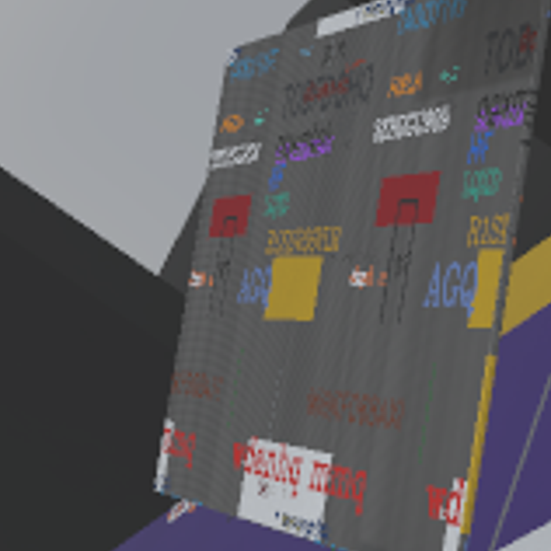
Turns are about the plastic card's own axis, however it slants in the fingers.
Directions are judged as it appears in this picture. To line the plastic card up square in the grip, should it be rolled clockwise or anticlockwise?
Anticlockwise
